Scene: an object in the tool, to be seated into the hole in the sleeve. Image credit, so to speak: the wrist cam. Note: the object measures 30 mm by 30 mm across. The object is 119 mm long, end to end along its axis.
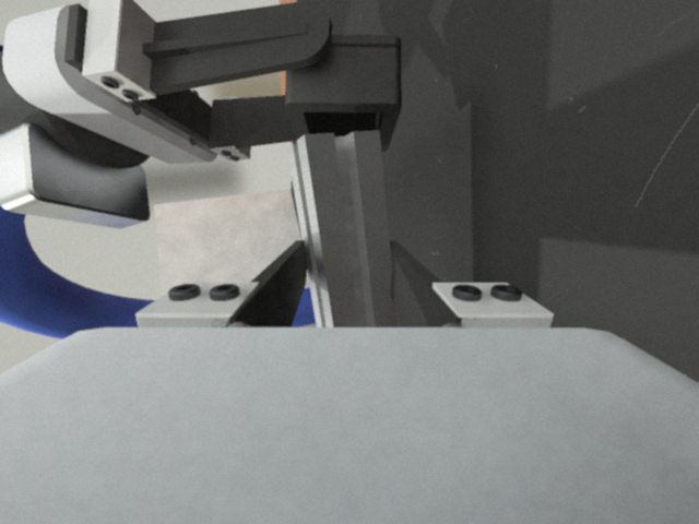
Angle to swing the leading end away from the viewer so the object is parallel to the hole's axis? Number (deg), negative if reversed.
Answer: 16

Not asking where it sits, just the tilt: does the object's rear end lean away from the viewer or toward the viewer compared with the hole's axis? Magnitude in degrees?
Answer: away, 16 degrees

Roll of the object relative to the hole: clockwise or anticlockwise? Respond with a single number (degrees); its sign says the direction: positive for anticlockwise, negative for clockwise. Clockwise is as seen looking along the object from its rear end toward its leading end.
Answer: -22

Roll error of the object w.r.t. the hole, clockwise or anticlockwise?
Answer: clockwise

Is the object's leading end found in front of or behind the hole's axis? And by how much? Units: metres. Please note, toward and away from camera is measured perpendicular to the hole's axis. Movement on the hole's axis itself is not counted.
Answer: in front, 0.0072 m

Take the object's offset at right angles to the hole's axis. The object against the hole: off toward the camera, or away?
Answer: toward the camera

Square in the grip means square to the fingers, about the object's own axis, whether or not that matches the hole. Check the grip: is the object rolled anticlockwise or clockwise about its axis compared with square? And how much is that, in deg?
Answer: clockwise, 23 degrees

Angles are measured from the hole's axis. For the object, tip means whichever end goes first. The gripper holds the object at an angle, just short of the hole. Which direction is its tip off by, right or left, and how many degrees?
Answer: Left, 8 degrees

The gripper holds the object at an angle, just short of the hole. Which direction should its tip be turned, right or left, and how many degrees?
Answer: Right, 8 degrees
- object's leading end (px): x=330, y=140
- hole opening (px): x=343, y=131
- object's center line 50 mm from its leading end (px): x=345, y=256
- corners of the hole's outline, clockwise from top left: x=302, y=111, x=384, y=112, x=376, y=147, x=312, y=146
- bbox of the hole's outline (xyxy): [302, 111, 384, 147]
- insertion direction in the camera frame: [0.00, -1.00, 0.03]
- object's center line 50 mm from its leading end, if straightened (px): x=329, y=260
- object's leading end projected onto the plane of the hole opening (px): x=330, y=122
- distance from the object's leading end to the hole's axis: 0.0093 m
